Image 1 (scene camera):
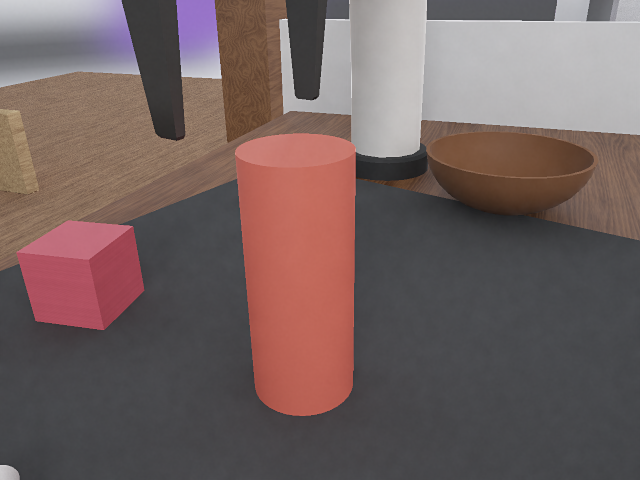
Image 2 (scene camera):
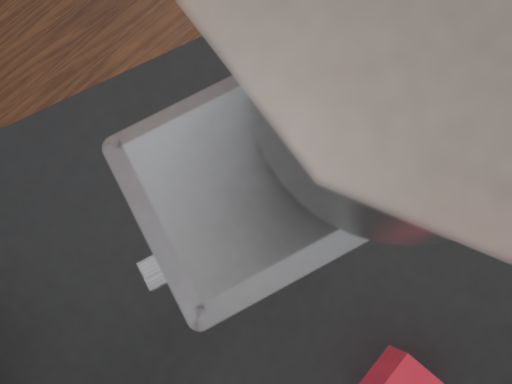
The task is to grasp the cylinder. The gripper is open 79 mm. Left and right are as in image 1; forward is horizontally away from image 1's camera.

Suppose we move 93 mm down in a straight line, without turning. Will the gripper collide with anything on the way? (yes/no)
no
